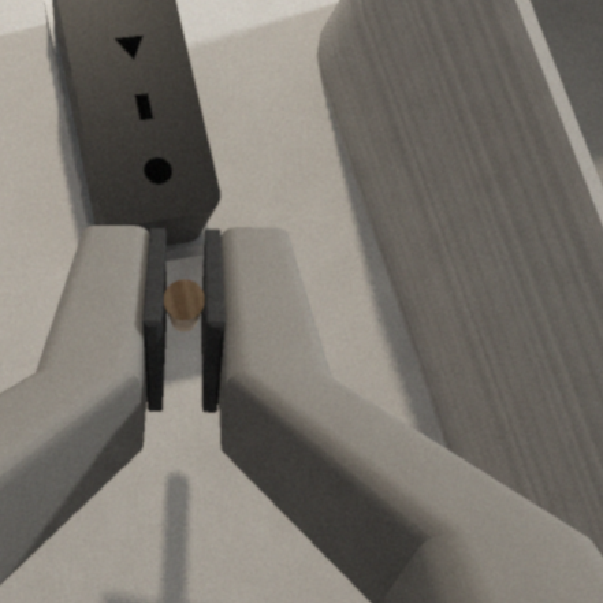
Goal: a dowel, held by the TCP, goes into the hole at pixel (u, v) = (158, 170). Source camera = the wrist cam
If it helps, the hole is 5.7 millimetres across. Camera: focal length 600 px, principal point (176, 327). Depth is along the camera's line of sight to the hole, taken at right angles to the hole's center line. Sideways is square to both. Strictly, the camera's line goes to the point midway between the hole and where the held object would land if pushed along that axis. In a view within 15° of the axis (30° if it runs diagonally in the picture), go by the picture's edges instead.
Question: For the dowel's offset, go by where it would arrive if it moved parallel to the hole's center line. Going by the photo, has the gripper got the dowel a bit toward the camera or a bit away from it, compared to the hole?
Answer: A bit toward the camera, 25.0 mm.
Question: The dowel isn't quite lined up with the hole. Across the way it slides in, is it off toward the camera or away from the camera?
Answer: toward
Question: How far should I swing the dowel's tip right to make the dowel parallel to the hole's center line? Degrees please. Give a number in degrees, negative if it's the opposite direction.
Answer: -5.7
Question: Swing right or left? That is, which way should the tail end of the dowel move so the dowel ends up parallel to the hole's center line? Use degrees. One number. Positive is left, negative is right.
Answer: -5.7
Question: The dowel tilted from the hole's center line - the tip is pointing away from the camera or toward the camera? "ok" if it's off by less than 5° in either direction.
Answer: Away
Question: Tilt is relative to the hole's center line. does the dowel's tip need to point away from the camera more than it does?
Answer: no
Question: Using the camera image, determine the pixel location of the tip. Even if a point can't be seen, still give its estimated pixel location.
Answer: (183, 317)
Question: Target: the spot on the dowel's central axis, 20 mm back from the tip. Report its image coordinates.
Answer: (184, 309)
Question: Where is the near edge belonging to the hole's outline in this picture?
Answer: (152, 183)
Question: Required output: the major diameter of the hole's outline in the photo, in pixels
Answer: 29 px
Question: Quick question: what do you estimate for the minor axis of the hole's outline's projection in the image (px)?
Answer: 27 px
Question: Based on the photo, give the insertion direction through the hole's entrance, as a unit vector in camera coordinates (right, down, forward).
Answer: [-0.14, 0.16, 0.98]
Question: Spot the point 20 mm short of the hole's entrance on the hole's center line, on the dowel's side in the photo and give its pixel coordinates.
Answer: (172, 120)
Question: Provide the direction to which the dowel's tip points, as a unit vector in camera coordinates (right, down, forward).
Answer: [0.01, 0.05, 1.00]
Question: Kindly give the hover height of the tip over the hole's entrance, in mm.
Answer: 1.5 mm
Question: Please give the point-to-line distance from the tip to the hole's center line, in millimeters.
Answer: 29.8 mm
